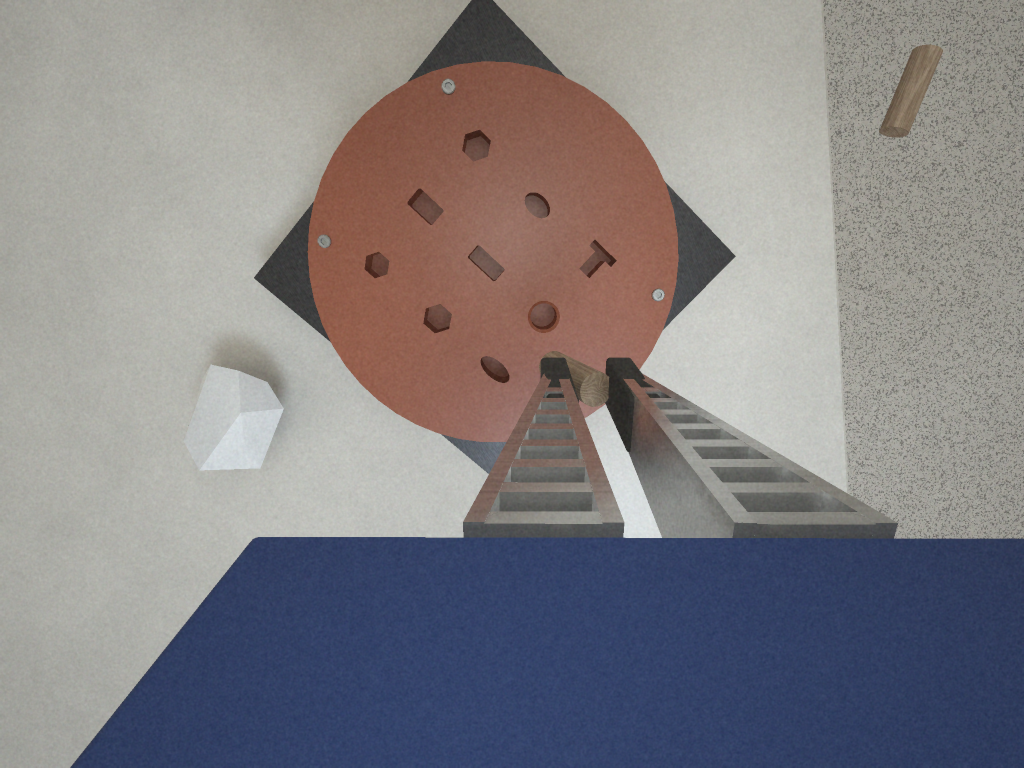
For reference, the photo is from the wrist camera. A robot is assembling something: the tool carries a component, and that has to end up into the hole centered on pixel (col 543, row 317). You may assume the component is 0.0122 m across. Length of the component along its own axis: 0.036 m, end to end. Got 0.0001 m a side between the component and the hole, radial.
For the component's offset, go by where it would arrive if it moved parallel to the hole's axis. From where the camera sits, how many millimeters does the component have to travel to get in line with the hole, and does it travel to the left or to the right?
0.9 mm, to the left
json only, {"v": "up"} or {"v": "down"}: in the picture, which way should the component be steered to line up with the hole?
{"v": "up"}
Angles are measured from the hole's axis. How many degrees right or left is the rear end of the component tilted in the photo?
18° right.
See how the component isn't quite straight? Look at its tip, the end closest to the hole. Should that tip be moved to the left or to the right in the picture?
Right
